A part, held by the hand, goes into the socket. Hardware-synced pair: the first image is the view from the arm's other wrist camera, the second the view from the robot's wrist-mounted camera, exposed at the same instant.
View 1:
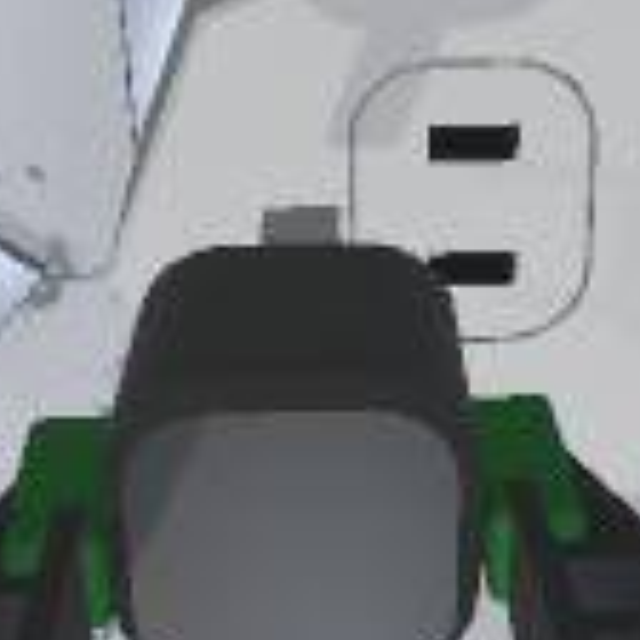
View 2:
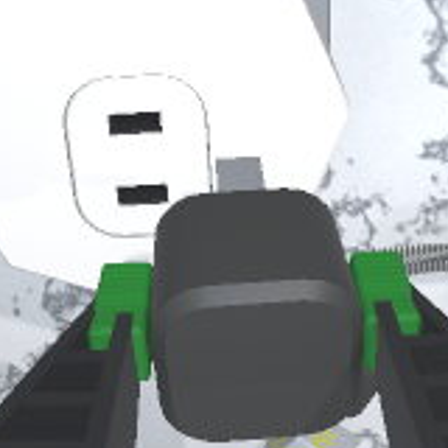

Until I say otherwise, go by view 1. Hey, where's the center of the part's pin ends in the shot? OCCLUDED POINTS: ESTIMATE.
(304, 284)
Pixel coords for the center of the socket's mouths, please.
(472, 207)
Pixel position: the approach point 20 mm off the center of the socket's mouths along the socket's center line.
(499, 302)
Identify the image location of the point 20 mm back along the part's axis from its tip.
(300, 400)
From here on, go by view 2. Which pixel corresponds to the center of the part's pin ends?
(239, 200)
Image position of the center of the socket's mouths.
(138, 159)
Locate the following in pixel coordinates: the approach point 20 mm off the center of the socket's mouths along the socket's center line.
(128, 221)
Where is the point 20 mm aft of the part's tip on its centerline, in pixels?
(248, 278)
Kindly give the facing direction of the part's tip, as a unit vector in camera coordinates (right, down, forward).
[-0.16, -0.48, 0.86]
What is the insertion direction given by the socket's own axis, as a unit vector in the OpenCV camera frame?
[-0.14, -0.47, 0.87]
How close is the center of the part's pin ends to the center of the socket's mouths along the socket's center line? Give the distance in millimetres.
15.4 mm
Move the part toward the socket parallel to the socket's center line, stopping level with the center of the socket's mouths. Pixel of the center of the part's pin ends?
(237, 155)
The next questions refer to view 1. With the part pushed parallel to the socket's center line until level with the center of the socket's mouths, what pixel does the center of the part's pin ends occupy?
(303, 212)
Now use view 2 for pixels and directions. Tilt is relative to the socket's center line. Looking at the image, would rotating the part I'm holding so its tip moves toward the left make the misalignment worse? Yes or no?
Yes
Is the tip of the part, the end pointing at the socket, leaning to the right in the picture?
No
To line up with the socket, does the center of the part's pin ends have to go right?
No
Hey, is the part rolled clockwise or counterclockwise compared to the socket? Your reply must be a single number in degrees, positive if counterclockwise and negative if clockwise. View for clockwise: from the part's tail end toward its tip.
-1
